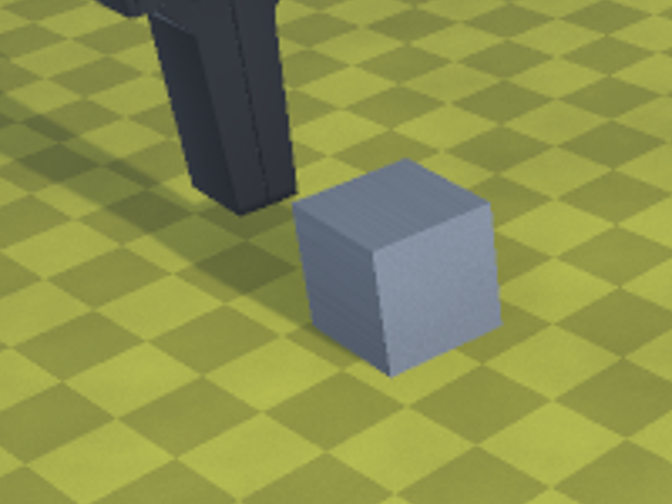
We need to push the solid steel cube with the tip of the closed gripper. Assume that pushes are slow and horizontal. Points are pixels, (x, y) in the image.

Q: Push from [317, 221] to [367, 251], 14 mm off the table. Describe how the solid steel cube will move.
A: It slides along with almost no turn.
